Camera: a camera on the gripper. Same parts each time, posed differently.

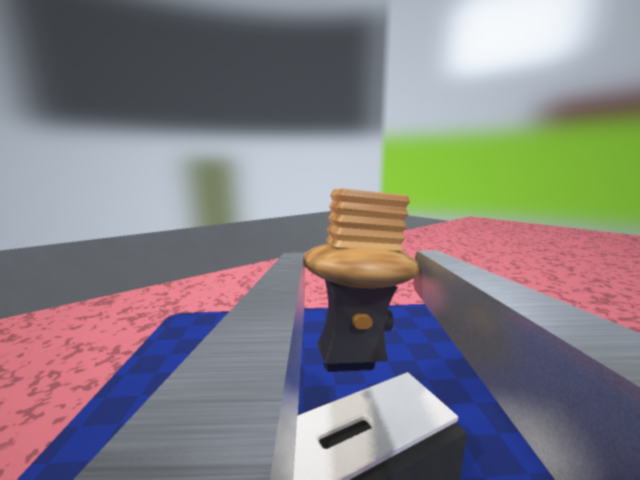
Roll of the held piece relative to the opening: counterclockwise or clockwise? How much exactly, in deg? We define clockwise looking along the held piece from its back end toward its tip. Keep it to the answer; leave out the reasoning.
clockwise, 14°
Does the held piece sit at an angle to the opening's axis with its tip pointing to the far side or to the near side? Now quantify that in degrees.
near side, 7°
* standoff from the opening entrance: 22 mm

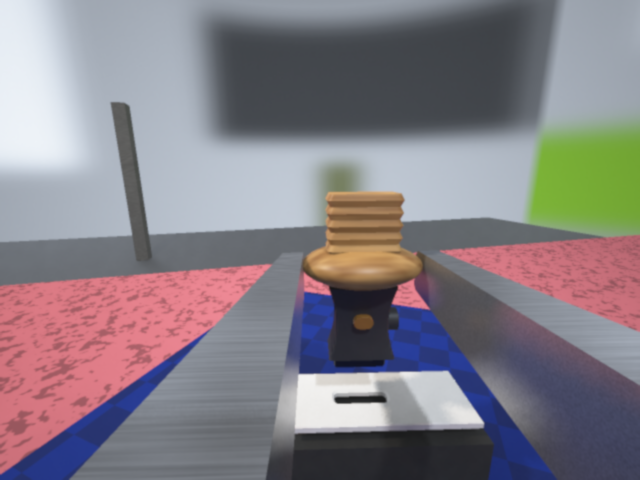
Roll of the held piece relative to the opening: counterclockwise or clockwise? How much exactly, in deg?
0°
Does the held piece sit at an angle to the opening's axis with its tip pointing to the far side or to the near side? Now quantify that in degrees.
0°
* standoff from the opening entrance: 16 mm
